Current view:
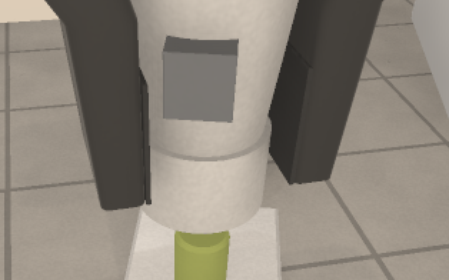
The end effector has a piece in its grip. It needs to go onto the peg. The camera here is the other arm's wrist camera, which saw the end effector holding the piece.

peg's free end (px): (202, 231)
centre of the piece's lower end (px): (199, 194)
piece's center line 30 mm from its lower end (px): (207, 16)
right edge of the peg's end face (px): (225, 232)
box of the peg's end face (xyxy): [179, 217, 225, 247]
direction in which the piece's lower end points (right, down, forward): [-0.02, 0.72, 0.69]
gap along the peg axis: 9.8 mm
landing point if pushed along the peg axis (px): (197, 237)
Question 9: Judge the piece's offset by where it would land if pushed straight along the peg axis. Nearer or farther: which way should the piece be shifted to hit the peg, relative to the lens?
Farther
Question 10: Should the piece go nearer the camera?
No
